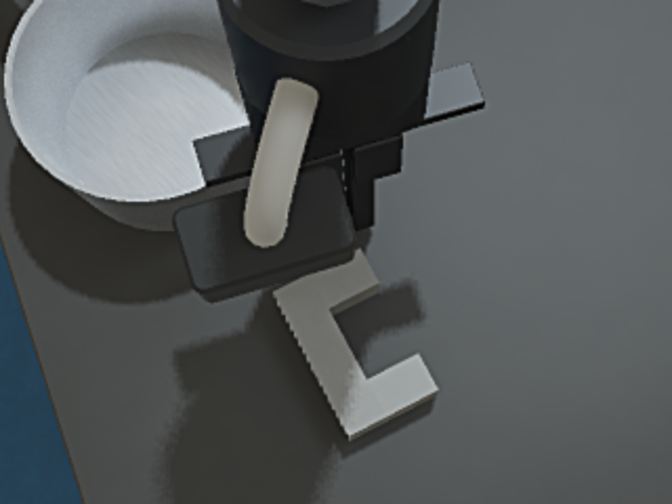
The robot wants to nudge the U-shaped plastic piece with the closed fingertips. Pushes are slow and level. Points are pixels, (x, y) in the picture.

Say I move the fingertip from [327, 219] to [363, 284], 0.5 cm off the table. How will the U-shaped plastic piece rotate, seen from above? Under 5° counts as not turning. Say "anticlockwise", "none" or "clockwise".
clockwise
